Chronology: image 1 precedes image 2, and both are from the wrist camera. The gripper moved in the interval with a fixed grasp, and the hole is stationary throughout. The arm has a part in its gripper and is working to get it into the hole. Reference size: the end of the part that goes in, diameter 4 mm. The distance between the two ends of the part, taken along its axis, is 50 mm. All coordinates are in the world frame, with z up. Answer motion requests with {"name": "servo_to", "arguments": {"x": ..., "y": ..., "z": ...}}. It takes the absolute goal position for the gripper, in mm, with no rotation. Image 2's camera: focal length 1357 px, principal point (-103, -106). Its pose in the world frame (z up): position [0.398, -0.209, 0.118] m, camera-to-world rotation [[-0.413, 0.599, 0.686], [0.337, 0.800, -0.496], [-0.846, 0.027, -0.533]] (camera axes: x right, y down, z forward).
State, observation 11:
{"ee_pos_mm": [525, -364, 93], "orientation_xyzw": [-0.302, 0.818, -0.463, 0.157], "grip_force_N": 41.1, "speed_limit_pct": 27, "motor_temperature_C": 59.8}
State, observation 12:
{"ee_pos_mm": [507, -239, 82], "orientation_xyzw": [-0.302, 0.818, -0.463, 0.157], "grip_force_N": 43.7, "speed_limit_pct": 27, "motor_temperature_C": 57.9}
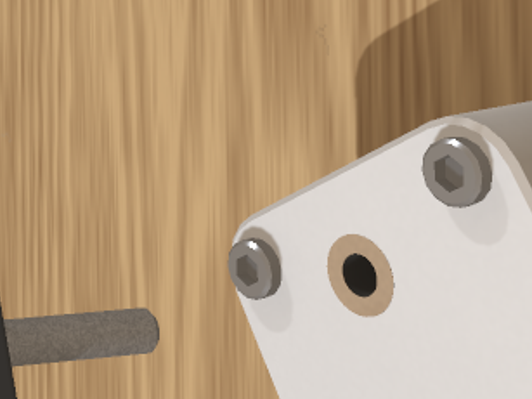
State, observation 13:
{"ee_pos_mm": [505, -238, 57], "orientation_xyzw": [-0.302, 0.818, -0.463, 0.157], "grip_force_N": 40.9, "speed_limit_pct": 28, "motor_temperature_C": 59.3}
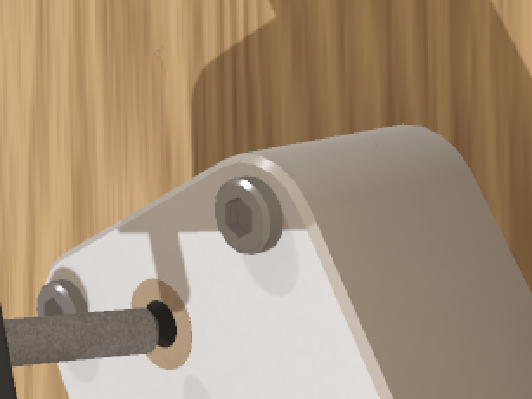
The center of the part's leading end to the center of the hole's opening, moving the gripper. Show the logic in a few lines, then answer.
Now at [505, -238, 57]
Move by [2, -1, -3]
x: 505 + 2 = 507
y: -238 - 1 = -239
z: 57 - 3 = 54
=> {"name": "servo_to", "arguments": {"x": 507, "y": -239, "z": 54}}
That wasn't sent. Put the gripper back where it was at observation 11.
{"name": "servo_to", "arguments": {"x": 525, "y": -364, "z": 93}}
